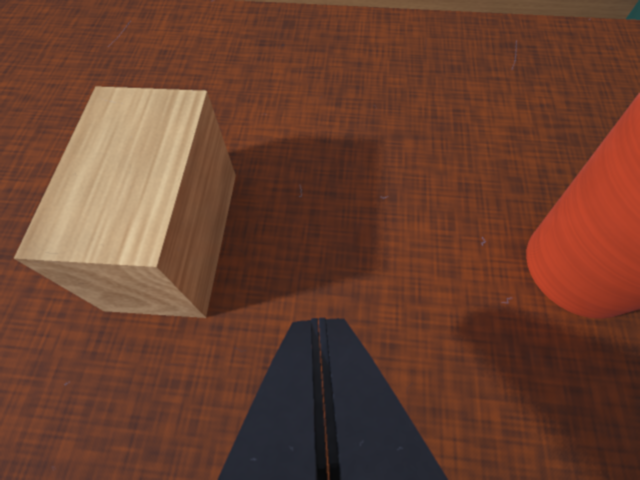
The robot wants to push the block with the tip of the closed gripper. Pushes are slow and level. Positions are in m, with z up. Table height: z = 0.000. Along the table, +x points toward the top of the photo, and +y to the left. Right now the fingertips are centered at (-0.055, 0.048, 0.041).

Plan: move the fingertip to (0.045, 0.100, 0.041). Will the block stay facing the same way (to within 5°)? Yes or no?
No

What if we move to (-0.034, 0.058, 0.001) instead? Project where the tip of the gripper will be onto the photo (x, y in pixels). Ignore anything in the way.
(293, 302)
